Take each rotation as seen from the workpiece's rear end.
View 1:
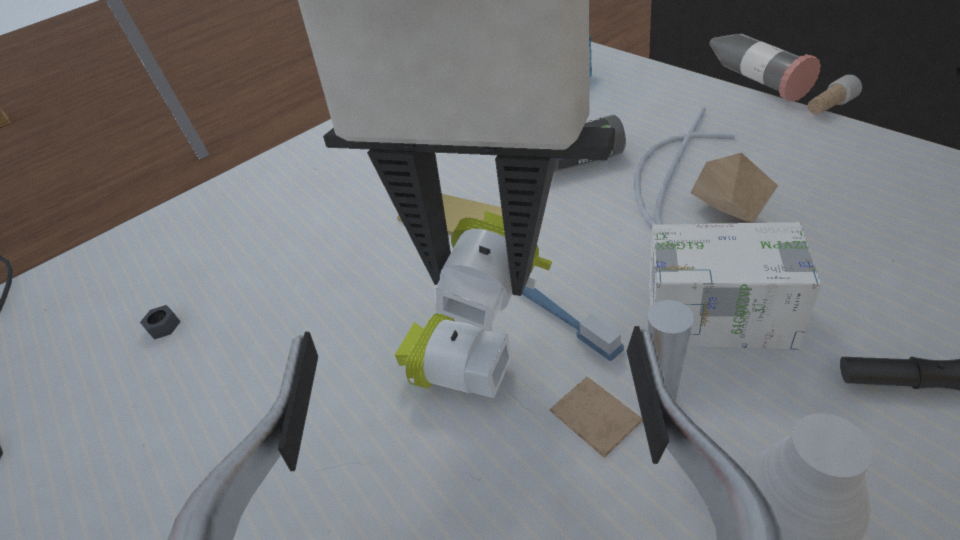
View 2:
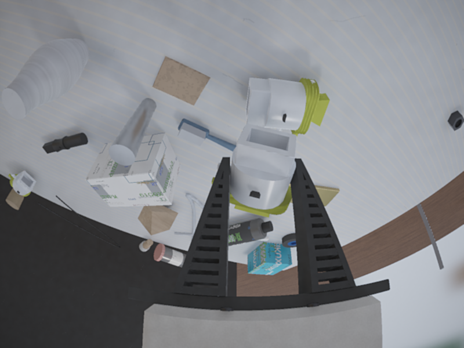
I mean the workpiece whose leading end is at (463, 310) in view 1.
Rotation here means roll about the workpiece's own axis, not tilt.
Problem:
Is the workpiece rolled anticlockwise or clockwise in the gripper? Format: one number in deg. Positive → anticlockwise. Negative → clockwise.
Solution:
+15

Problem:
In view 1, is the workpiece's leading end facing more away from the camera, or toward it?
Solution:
Toward

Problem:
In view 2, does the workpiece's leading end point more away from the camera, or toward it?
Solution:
Toward
